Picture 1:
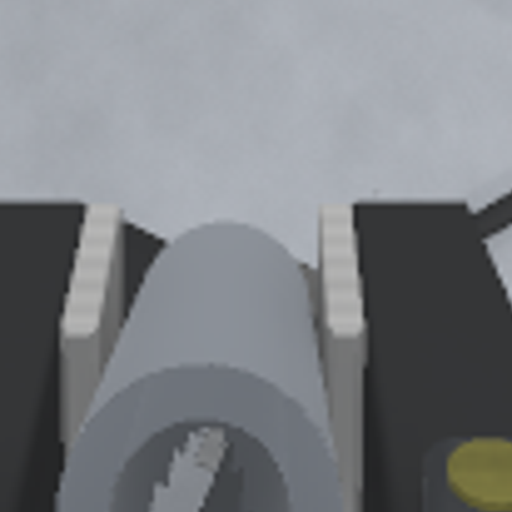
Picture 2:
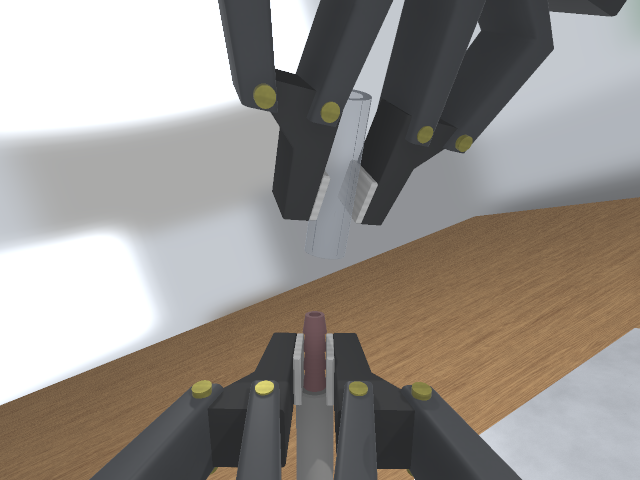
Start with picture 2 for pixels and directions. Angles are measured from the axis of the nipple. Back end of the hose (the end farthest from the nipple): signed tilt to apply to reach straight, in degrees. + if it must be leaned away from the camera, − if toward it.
7°
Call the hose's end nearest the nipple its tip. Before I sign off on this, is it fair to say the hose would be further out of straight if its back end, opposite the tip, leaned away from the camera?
No
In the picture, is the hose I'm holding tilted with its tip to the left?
Yes
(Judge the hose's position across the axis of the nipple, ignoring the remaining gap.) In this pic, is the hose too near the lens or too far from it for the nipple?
Too far
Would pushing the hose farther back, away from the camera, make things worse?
Yes
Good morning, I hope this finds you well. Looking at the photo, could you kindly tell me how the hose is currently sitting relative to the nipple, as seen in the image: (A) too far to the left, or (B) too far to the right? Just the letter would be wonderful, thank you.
B
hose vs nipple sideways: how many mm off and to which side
3.2 mm, right
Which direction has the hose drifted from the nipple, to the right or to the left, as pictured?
It has drifted to the right.
